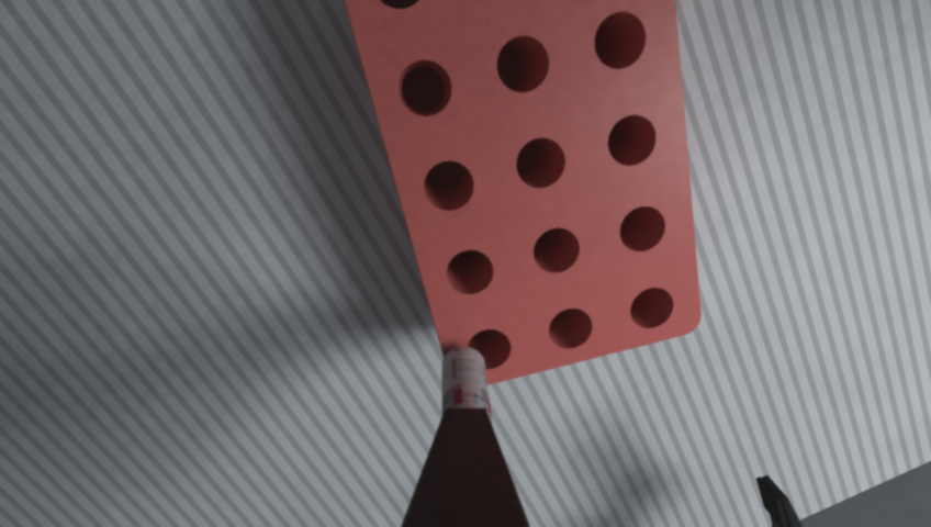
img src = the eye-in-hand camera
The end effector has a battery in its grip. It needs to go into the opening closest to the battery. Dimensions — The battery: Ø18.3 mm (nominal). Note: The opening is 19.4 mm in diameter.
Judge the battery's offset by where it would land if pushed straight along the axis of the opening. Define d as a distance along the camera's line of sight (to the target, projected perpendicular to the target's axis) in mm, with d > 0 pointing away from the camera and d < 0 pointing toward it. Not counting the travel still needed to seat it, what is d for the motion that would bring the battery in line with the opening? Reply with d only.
-2

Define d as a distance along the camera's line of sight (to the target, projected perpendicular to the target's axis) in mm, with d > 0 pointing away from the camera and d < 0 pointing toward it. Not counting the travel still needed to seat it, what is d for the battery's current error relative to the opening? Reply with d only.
2

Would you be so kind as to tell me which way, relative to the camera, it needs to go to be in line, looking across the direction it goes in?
Toward the camera

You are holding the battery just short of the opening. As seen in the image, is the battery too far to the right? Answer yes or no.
No

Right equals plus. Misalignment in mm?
-12 mm

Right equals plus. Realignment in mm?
12 mm

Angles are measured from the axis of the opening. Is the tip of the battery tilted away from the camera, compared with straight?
No

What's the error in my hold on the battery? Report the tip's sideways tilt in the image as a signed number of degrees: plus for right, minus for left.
4°
